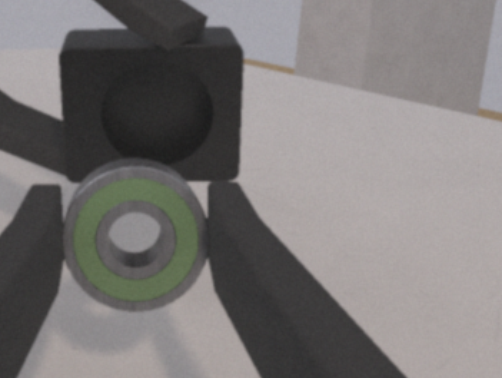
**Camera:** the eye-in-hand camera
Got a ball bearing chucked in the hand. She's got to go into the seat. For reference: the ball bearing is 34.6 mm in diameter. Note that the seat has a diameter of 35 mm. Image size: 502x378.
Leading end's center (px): (134, 226)
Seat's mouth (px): (157, 115)
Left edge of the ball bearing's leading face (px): (65, 230)
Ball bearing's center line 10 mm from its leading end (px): (135, 238)
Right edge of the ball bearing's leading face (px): (202, 222)
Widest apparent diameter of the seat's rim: 113 px
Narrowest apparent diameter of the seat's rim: 104 px
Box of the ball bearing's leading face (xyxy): [65, 158, 202, 293]
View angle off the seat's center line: 22 degrees
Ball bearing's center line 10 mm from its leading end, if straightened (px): (134, 248)
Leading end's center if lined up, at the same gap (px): (164, 183)
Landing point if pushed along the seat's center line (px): (132, 150)

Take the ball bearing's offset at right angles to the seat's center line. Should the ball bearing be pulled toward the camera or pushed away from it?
pulled

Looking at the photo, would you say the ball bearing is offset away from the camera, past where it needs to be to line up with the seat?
Yes

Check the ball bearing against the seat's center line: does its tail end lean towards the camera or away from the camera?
Towards

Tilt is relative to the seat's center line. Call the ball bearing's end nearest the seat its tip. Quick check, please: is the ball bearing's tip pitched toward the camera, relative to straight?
No

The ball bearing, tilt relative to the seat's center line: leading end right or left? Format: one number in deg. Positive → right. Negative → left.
-2
